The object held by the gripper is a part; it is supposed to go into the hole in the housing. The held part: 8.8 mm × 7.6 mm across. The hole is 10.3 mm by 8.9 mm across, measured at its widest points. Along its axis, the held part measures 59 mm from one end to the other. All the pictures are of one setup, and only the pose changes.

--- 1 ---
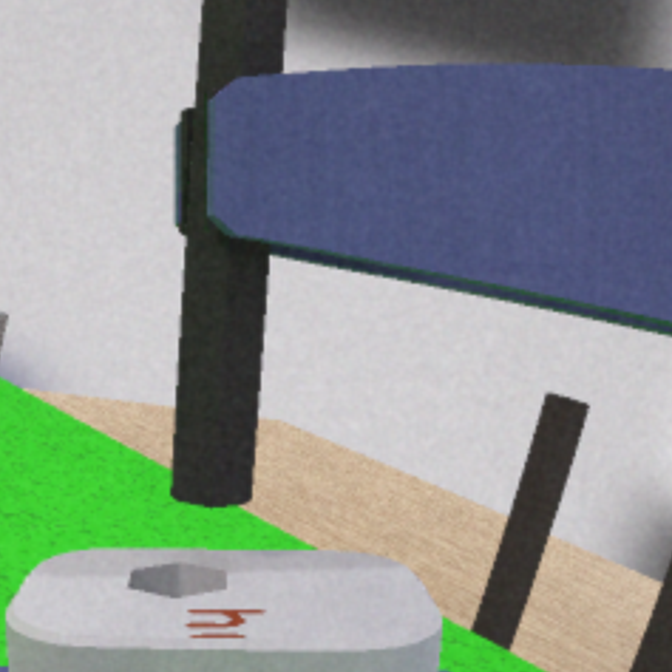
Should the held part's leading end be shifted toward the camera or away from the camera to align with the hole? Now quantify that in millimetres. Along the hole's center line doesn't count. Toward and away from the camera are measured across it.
6.1 mm toward
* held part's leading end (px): [210, 498]
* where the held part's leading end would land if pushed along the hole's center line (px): [209, 559]
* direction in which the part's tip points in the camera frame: [-0.07, 0.97, 0.23]
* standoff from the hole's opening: 6.2 mm

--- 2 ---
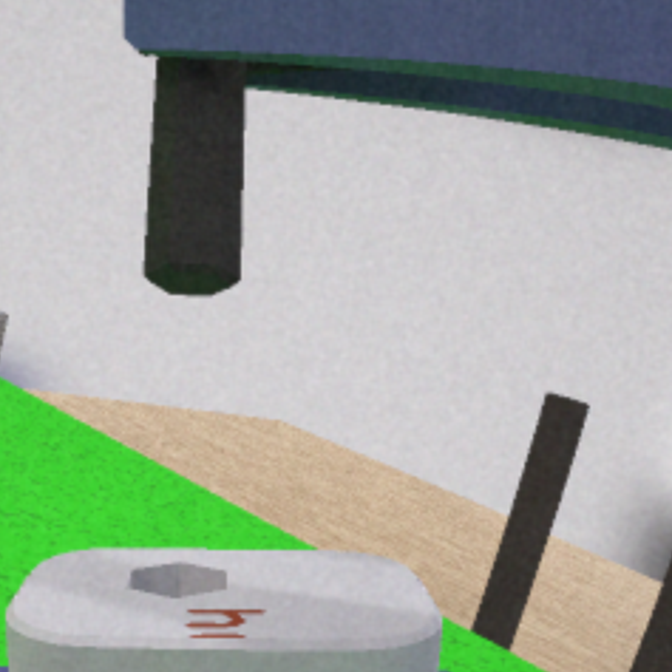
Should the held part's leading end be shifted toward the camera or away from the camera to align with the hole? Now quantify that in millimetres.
3.5 mm toward
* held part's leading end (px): [191, 284]
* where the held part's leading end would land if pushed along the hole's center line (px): [190, 567]
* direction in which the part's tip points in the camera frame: [-0.03, 0.99, -0.13]
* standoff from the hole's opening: 26.5 mm

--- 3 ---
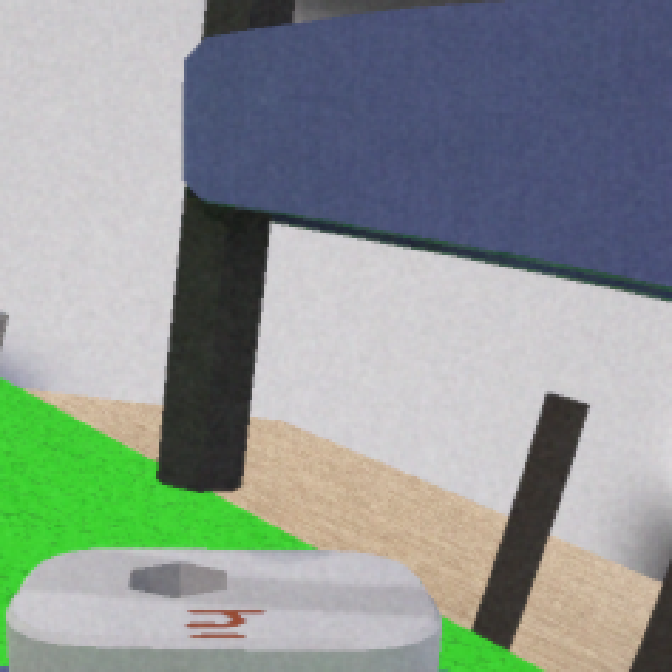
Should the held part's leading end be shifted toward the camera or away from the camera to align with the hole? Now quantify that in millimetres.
1.8 mm toward
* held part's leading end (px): [198, 483]
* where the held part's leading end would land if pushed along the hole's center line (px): [197, 572]
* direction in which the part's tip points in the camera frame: [-0.11, 0.97, 0.22]
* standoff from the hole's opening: 8.6 mm

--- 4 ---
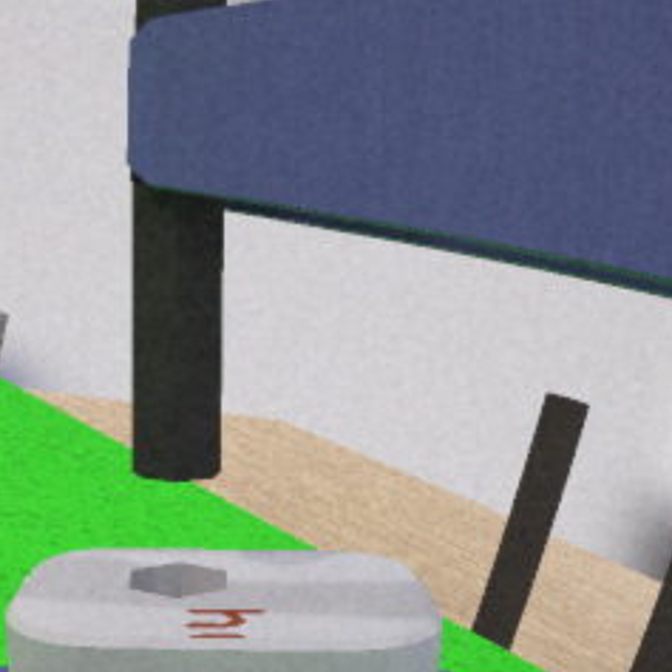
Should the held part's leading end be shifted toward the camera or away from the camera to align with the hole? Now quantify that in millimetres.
0.0 mm
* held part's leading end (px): [177, 473]
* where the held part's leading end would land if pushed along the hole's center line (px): [177, 579]
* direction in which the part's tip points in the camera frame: [-0.01, 0.98, 0.22]
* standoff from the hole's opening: 9.9 mm

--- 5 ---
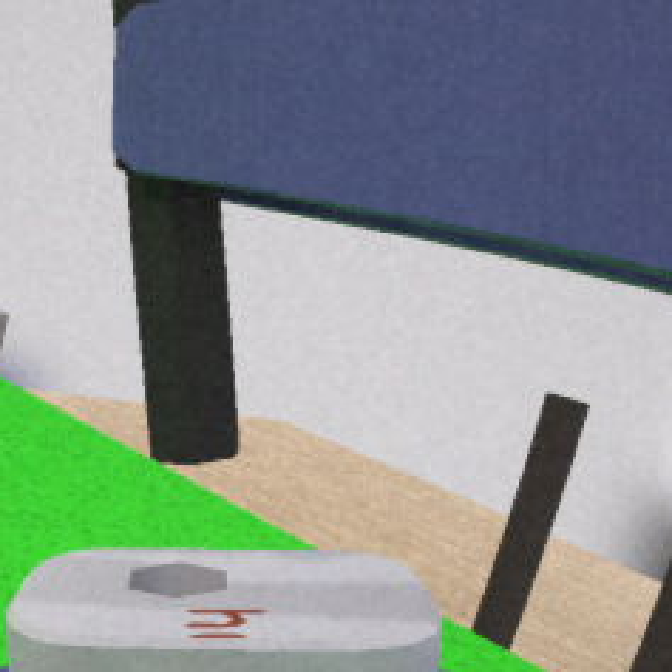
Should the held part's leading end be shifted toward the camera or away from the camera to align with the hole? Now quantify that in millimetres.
0.1 mm away
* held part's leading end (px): [197, 456]
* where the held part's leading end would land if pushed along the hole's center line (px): [196, 579]
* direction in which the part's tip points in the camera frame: [0.08, 0.97, 0.22]
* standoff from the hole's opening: 11.5 mm

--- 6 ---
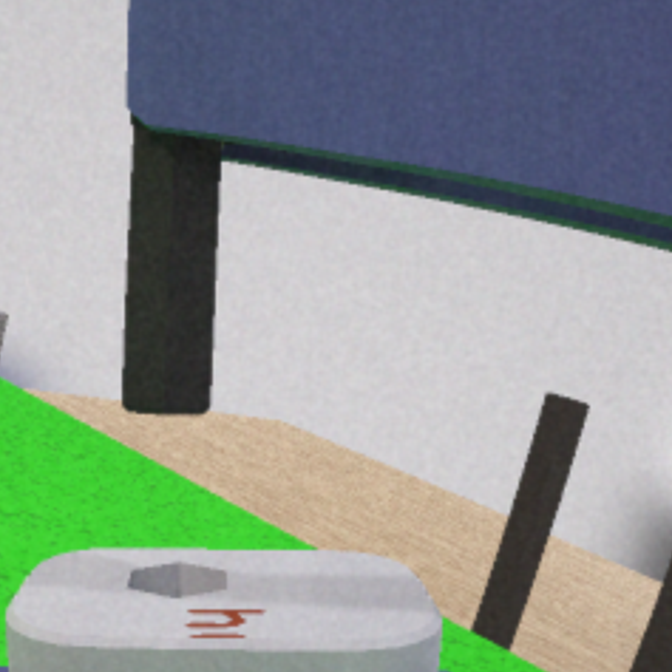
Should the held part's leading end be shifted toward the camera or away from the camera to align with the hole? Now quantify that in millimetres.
1.0 mm toward
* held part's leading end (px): [167, 412]
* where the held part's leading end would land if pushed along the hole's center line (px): [167, 575]
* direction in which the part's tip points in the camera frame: [-0.04, 0.99, 0.13]
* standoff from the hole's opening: 15.2 mm

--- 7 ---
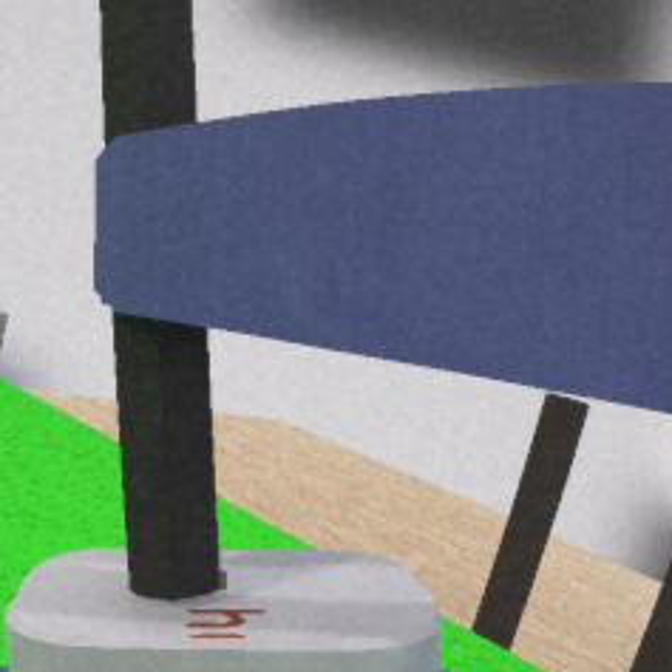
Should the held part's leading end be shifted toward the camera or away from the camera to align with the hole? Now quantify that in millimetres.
4.0 mm away
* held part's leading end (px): [176, 589]
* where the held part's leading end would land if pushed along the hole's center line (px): [176, 594]
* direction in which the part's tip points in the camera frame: [0.05, 0.99, 0.15]
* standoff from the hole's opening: 0.5 mm

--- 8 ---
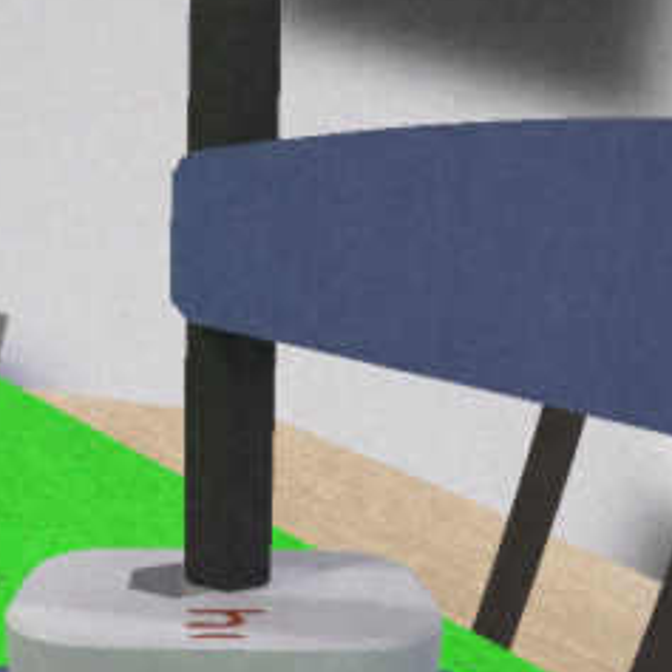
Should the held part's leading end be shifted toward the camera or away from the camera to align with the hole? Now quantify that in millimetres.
0.2 mm away
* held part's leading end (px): [228, 578]
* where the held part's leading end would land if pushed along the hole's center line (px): [228, 580]
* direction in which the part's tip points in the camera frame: [-0.01, 0.97, 0.22]
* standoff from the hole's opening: 0.2 mm
